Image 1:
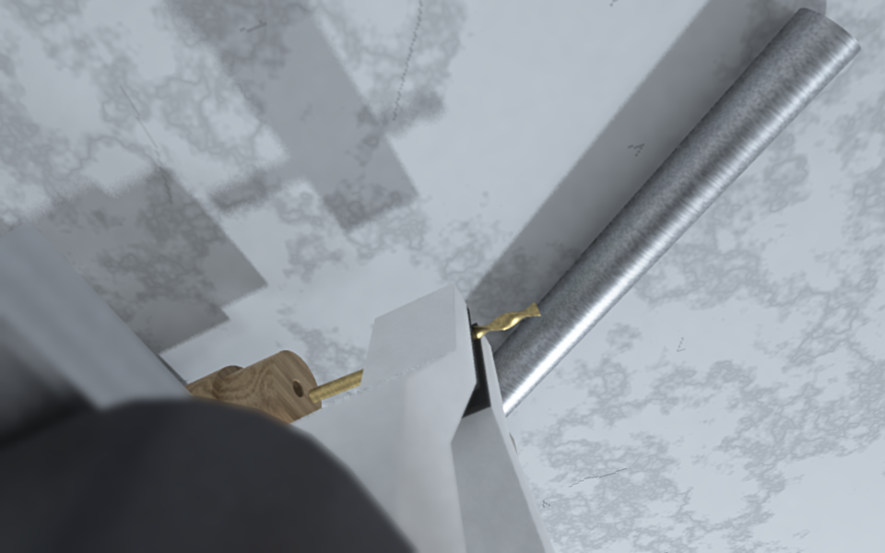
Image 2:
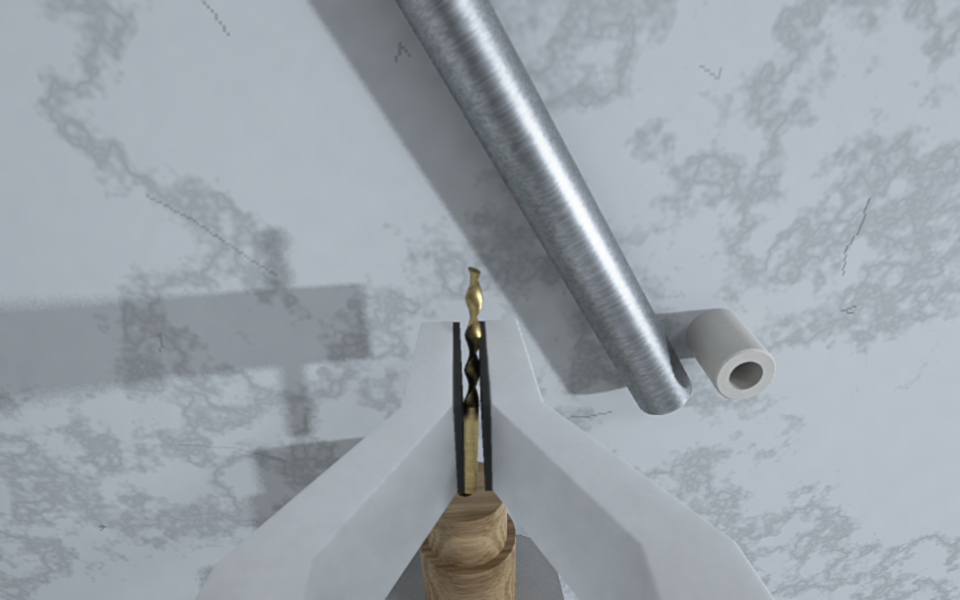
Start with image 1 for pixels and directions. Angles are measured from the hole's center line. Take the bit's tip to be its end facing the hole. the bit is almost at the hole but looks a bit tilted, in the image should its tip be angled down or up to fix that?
its tip should be angled down.
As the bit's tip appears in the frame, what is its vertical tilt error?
Tip tilted up
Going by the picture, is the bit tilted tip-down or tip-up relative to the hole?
tip-up
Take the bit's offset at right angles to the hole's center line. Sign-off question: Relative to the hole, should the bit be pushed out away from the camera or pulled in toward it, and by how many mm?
Out away from the camera, 2.5 mm
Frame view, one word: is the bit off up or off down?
down
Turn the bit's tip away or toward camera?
away
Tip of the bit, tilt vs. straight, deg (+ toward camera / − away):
2°
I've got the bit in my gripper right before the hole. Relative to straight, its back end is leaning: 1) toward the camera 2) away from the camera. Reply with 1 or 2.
2
